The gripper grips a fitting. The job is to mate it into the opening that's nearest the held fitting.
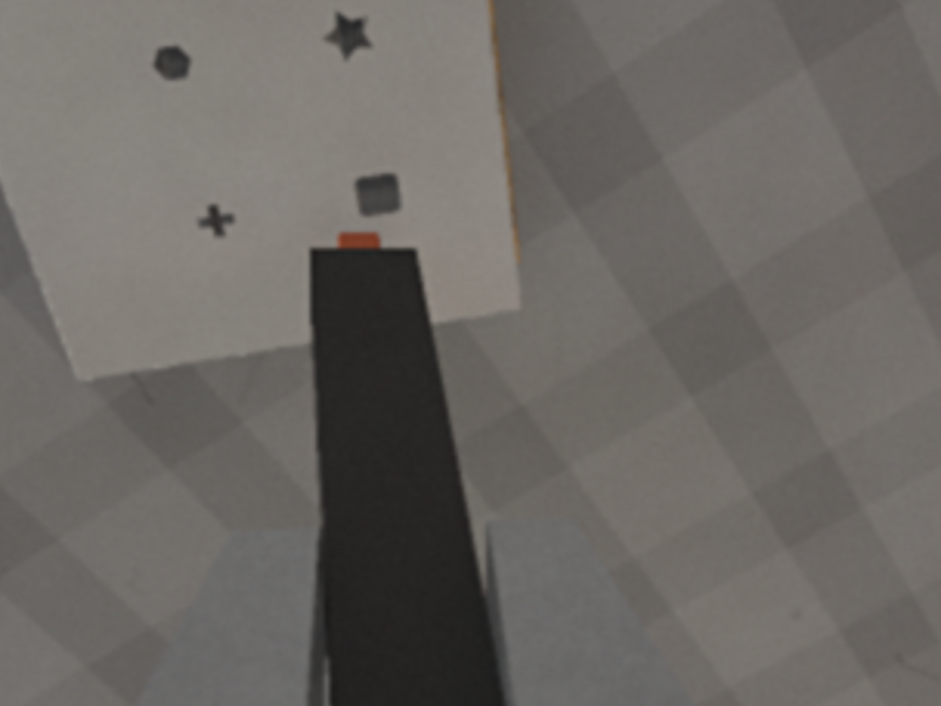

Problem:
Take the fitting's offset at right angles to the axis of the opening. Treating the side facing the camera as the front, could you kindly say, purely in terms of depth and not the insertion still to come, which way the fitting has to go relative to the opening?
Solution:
Toward the front
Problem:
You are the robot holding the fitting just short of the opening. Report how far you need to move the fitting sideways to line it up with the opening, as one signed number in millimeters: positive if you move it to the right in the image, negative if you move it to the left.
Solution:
+2 mm
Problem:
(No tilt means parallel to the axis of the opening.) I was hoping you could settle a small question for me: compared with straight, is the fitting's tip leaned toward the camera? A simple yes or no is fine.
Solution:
No
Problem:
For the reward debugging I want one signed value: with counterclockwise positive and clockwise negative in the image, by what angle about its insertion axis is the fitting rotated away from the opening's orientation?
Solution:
-11°
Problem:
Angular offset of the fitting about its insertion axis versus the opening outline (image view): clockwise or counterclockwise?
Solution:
clockwise
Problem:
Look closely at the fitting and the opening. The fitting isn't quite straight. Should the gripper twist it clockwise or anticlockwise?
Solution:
anticlockwise
